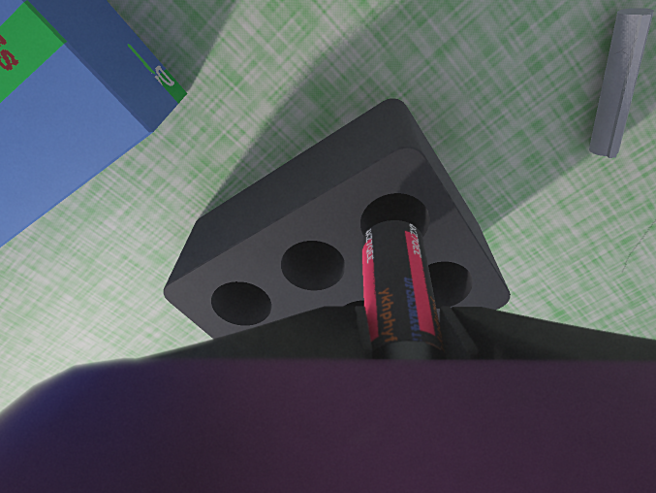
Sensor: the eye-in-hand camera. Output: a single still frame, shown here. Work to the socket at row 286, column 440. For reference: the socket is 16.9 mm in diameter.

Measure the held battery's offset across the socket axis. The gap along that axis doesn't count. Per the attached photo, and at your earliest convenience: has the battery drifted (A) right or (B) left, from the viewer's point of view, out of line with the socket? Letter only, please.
B

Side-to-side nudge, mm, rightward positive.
9.3 mm

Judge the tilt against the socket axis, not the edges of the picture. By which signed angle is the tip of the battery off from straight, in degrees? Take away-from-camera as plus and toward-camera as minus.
-7°

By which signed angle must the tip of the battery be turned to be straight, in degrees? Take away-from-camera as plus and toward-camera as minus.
+7°

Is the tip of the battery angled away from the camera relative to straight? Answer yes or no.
no

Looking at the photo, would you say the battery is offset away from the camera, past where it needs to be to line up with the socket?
No

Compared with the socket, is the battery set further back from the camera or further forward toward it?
Further forward

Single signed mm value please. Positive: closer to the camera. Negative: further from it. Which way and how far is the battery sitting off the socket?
21.9

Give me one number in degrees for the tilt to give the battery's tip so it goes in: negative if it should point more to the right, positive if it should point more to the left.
+2°
